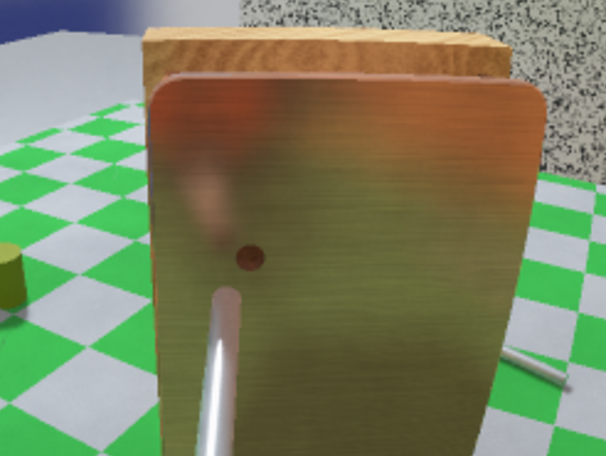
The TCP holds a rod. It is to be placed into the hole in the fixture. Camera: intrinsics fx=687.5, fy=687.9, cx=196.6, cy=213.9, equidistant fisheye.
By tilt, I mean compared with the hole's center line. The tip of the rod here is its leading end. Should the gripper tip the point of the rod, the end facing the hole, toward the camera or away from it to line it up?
Away from it

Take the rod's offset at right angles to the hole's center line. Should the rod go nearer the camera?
Yes

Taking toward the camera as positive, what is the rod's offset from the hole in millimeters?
-1.4 mm

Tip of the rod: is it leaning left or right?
Right.

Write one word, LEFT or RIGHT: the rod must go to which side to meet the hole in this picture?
RIGHT

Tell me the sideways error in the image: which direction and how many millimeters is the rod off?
Left, 4.6 mm

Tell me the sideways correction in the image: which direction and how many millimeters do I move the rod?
Right, 4.6 mm
